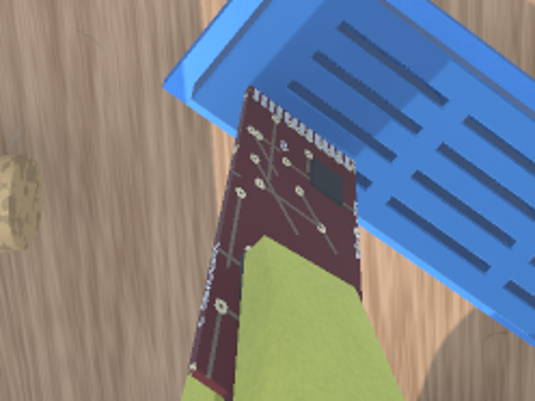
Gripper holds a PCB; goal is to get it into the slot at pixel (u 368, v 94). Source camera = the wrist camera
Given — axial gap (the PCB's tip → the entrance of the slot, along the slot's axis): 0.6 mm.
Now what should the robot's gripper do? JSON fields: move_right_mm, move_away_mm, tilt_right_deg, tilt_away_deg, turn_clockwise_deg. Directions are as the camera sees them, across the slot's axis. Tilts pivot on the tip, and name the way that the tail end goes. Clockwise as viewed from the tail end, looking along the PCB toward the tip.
{"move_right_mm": 15.0, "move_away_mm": -4.2, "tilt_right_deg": 6, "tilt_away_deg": -3, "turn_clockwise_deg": 0}
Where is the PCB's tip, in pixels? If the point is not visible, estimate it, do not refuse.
(300, 125)
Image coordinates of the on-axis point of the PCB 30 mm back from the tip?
(293, 232)
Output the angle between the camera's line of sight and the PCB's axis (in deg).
35°
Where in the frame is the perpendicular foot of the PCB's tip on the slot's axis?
(368, 95)
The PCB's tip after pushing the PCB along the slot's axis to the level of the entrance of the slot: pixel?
(300, 123)
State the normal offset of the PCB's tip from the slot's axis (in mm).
15.6 mm
